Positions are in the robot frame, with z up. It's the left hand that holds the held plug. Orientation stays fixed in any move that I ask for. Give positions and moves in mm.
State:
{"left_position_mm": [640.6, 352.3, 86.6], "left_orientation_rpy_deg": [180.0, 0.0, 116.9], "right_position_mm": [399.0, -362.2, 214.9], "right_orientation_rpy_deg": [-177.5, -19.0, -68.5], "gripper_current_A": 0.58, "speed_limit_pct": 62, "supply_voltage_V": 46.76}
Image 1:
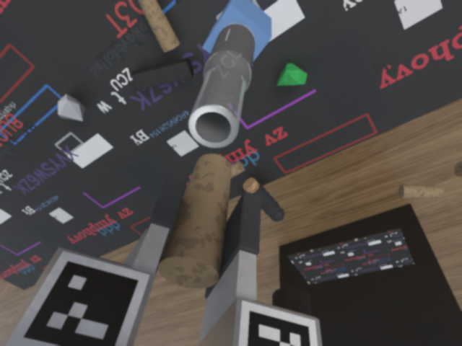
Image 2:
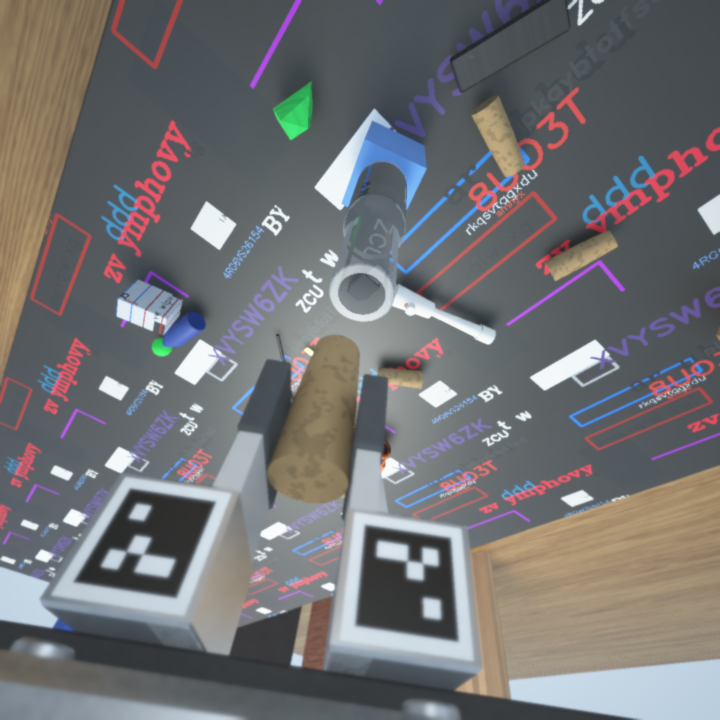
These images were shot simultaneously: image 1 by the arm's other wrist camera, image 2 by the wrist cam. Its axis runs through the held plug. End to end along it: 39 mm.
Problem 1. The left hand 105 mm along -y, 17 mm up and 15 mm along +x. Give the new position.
[655.6, 247.3, 103.6]

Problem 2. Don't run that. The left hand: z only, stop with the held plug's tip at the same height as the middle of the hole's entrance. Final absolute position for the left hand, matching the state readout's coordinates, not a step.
[640.6, 352.3, 60.5]
